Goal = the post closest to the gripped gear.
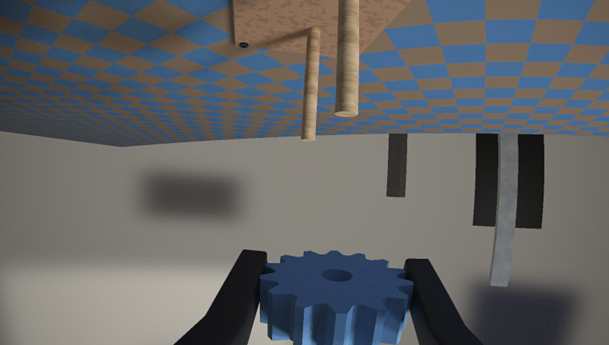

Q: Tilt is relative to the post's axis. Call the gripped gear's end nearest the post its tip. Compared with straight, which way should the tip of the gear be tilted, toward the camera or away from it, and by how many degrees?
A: Away from the camera, 7°

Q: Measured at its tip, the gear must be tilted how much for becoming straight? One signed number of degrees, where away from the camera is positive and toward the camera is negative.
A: +7°
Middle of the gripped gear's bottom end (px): [337, 275]
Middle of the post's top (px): [346, 114]
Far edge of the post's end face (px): [346, 116]
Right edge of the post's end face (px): [357, 114]
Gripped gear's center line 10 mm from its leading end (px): [334, 305]
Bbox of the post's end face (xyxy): [334, 111, 357, 116]
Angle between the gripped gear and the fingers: 76°
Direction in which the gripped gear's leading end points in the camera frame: [0.05, -0.99, -0.09]
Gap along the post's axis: 45.4 mm
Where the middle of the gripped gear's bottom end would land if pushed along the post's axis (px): [346, 113]
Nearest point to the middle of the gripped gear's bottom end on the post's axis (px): [336, 274]
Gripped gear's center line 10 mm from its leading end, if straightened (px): [334, 307]
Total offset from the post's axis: 1.0 mm
